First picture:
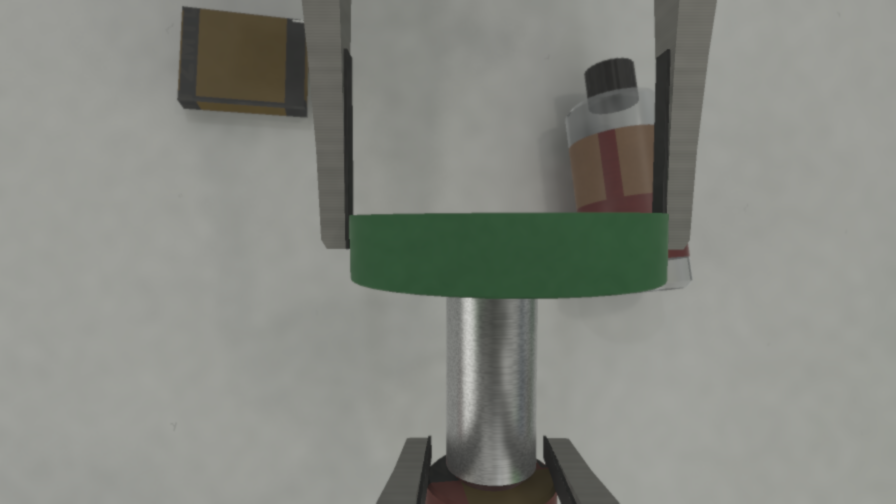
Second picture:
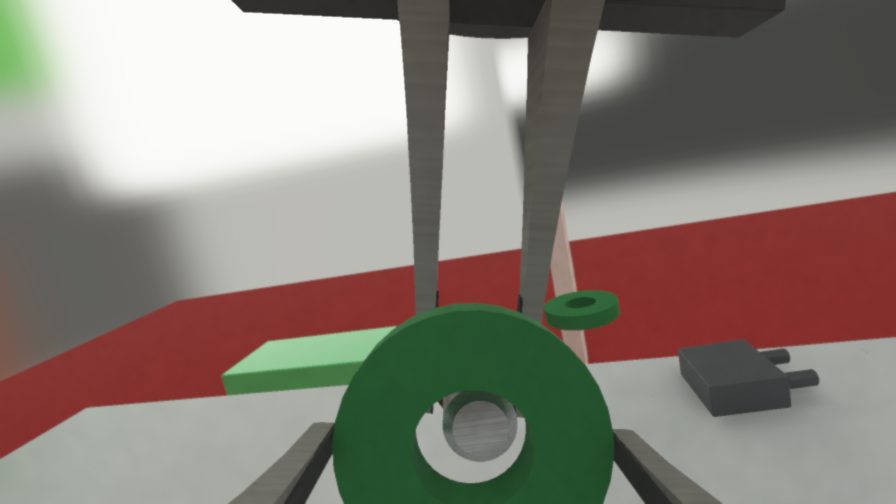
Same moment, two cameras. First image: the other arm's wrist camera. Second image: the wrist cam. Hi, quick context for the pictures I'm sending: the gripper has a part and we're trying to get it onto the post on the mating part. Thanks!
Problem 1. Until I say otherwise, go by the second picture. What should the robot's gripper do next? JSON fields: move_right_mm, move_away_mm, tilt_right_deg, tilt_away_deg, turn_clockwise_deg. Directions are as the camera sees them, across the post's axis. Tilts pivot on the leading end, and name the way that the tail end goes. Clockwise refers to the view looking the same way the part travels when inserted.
{"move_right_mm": 1.9, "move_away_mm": 0.3, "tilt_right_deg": 0, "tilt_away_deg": 0, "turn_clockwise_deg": 0}
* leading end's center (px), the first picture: [503, 276]
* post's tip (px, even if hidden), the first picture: [491, 278]
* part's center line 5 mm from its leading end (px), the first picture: [503, 245]
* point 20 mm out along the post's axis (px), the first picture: [492, 154]
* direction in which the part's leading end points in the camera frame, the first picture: [0.00, 1.00, 0.06]
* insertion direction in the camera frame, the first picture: [0.00, 1.00, 0.06]
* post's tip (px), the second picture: [480, 428]
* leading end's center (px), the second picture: [470, 428]
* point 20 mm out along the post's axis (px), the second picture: [488, 477]
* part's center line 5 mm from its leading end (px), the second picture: [471, 439]
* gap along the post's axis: 0.000 m
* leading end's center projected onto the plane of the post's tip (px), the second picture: [470, 428]
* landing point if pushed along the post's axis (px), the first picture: [503, 278]
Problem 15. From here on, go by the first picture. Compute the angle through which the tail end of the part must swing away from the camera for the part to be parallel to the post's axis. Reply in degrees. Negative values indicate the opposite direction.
0.0
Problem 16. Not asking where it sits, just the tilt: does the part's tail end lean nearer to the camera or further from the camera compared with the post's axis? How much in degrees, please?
0.0°
